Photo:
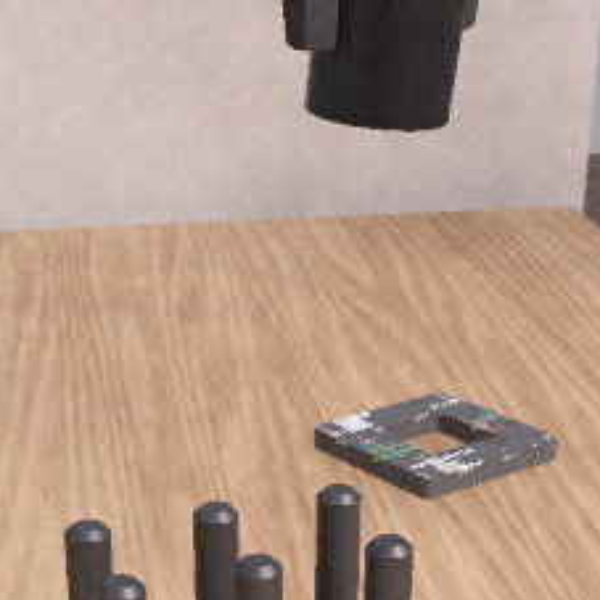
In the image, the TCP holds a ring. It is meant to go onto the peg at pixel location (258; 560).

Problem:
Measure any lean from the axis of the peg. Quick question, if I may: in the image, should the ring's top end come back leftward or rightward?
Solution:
It should come back 6° leftward.
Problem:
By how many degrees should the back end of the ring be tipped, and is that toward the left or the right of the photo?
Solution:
6°, toward the left.
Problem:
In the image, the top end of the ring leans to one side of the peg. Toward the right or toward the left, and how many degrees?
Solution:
Toward the right, 6°
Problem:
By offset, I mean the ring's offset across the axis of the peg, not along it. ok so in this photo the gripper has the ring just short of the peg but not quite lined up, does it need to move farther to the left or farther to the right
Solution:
farther to the left
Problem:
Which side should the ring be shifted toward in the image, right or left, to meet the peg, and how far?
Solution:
Left, 17.4 mm
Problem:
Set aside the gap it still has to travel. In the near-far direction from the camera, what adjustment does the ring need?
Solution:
Move it nearer the camera.
